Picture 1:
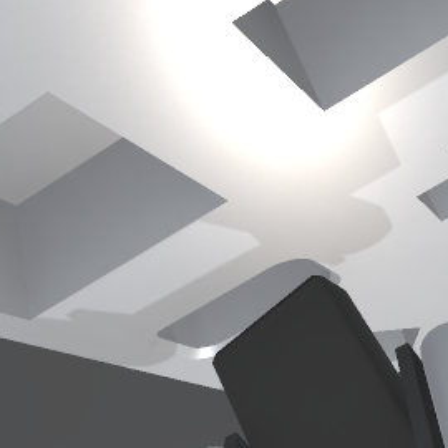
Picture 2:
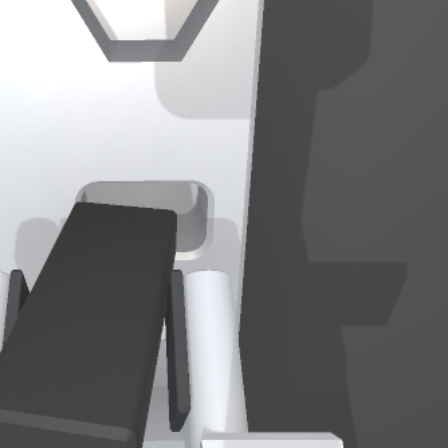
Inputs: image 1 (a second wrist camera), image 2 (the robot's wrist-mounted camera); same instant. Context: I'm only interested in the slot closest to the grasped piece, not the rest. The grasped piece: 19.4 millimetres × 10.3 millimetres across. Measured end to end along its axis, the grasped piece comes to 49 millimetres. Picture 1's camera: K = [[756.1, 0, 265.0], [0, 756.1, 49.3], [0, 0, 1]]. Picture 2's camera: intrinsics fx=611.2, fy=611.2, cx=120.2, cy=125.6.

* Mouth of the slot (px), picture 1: (247, 312)
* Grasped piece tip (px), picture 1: (278, 321)
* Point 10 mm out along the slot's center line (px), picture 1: (269, 381)
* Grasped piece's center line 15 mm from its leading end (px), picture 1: (331, 420)
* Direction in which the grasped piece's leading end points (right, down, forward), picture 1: [-0.44, -0.60, 0.67]
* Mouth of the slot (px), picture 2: (144, 221)
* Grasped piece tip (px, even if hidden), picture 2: (125, 227)
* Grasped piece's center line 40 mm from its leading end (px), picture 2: (71, 392)
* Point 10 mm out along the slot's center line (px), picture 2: (146, 250)
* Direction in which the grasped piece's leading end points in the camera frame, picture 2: [0.18, -0.38, 0.91]
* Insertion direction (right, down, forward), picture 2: [0.00, -0.37, 0.93]
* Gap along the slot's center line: 3.1 mm
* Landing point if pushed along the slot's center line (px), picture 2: (125, 218)
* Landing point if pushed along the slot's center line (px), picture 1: (271, 301)
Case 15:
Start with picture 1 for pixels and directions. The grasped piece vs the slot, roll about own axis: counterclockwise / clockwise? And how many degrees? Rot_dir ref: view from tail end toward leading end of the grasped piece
Clockwise, 1°
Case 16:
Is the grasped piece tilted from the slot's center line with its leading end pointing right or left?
Left
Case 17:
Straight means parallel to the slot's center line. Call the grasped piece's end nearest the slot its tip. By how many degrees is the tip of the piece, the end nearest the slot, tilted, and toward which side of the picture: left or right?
9° to the left
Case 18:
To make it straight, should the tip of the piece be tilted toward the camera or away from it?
The tip should be tilted 5° toward the camera.
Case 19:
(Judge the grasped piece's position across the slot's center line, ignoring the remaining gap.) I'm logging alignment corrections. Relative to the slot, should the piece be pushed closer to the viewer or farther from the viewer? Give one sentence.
It should be pushed farther from the viewer.
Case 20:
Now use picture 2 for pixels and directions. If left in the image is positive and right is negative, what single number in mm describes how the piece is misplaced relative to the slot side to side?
+3.7 mm
